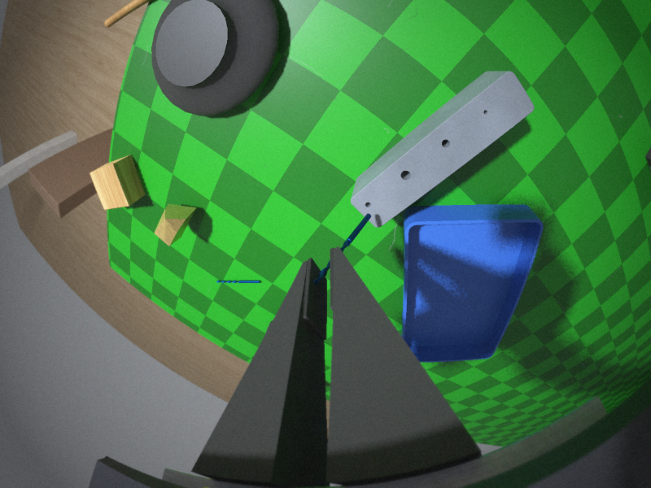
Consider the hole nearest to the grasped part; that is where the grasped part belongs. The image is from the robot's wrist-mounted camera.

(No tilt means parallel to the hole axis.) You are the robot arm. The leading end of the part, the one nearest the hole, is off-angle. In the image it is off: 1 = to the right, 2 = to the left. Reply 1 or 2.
1
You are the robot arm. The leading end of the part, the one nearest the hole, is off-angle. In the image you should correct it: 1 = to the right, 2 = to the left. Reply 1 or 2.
2
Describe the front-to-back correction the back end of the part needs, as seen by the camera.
Leaning toward the camera
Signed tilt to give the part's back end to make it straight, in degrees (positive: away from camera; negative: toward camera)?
-7°
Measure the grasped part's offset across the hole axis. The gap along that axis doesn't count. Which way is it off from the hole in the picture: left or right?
Right
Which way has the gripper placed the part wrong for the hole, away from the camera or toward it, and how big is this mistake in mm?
Away from the camera, 2.1 mm.
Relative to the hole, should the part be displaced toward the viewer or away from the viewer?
Toward the viewer
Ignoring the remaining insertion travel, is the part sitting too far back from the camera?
Yes.
